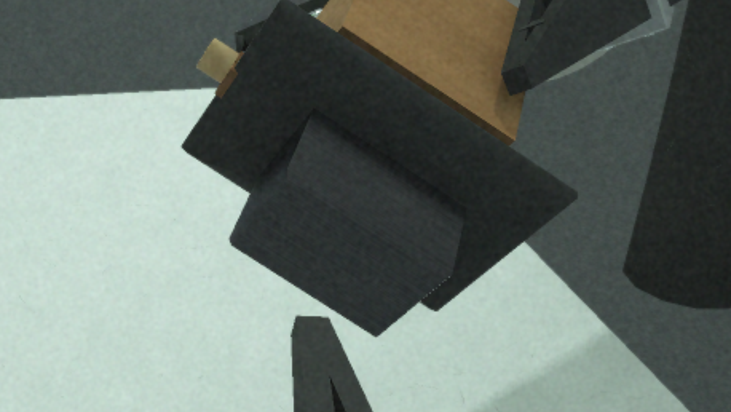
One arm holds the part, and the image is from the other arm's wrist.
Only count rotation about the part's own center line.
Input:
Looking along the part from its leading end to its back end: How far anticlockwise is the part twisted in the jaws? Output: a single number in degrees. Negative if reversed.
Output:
29

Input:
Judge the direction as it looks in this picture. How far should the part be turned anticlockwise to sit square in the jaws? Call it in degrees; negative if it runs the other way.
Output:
-29
